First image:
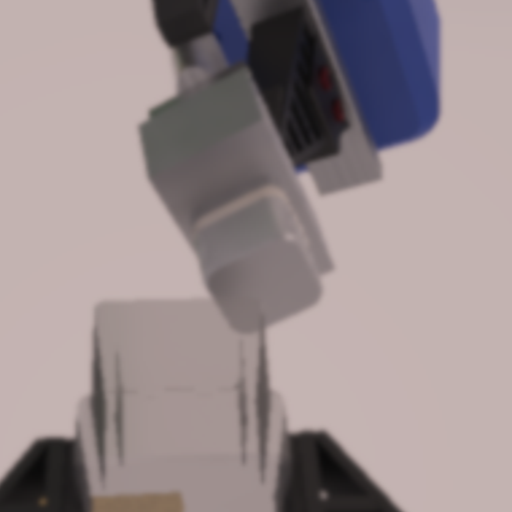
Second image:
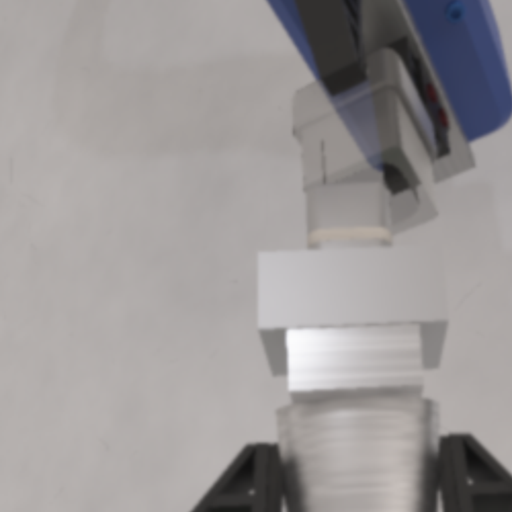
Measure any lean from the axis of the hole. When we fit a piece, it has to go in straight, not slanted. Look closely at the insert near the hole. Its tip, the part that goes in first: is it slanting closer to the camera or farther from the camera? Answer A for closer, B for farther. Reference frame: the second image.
A
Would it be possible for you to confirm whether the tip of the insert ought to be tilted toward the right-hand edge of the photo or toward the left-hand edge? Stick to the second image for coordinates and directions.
It ought to be tilted toward the left-hand edge.
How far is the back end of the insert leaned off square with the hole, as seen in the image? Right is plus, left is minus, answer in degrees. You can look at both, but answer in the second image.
-2°
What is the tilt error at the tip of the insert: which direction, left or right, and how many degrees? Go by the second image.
Right, 2°
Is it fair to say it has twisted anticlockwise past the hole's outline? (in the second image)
No
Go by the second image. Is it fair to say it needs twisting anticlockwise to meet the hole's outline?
Yes
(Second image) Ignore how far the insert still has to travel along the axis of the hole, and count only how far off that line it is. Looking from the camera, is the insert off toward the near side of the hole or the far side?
Near side
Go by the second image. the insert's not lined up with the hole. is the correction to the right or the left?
to the right
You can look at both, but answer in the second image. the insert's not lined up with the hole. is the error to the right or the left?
to the left
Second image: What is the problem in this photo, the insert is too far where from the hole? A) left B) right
A
